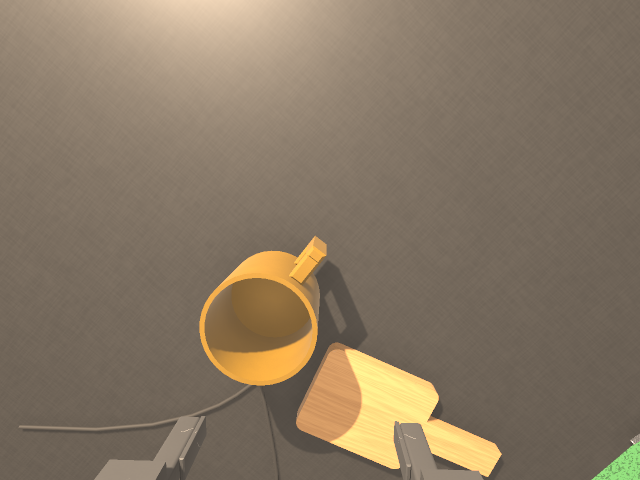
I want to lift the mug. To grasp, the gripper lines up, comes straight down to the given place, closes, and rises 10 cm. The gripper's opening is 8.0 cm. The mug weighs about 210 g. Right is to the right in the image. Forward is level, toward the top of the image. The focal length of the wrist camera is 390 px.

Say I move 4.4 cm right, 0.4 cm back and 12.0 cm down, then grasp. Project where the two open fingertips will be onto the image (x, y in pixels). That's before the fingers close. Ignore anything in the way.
[316, 327] and [426, 330]

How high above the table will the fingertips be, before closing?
6.6 cm

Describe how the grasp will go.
A finger hits the mug on the way in.
